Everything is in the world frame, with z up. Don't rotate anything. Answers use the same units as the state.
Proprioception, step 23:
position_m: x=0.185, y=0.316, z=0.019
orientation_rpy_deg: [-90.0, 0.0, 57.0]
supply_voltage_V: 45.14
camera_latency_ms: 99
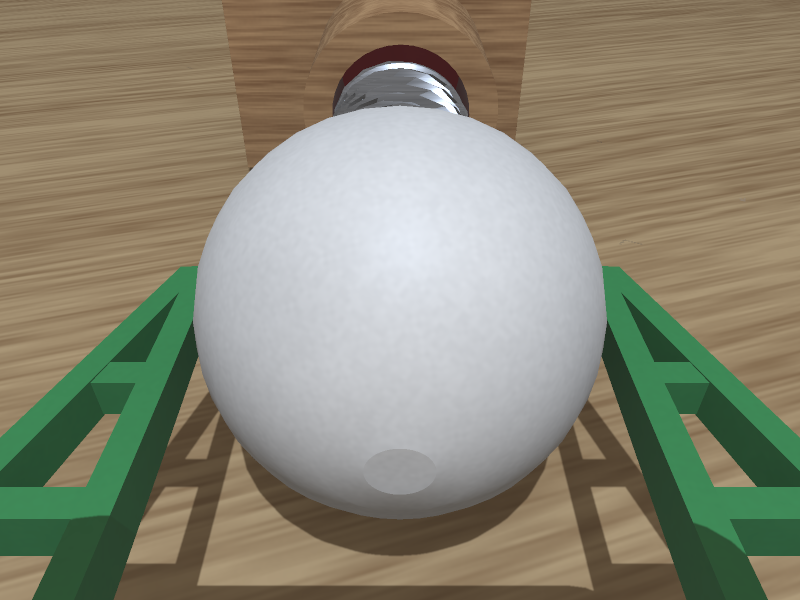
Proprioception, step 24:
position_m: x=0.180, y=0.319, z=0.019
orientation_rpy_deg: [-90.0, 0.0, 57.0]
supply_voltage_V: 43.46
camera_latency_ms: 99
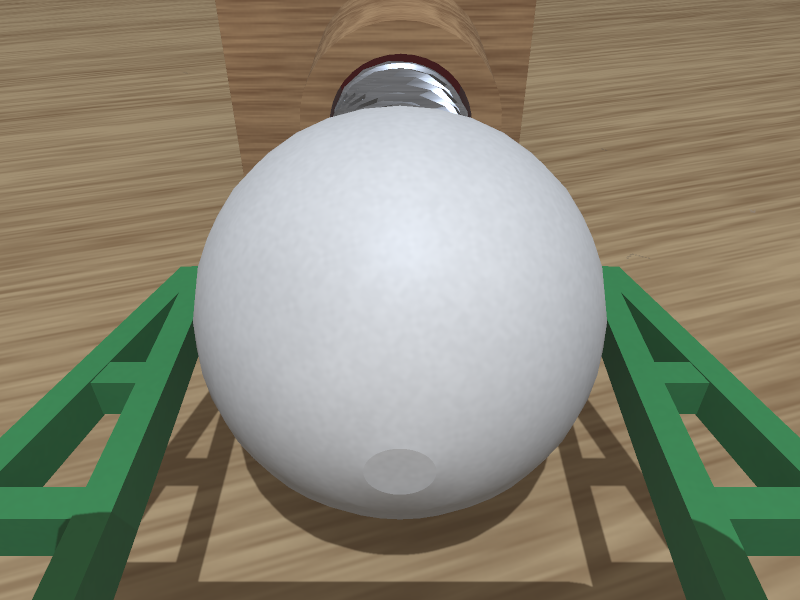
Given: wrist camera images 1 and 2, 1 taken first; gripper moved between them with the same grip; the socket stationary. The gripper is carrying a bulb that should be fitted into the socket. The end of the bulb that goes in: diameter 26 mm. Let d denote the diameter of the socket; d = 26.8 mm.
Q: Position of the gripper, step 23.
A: x=0.185, y=0.316, z=0.019
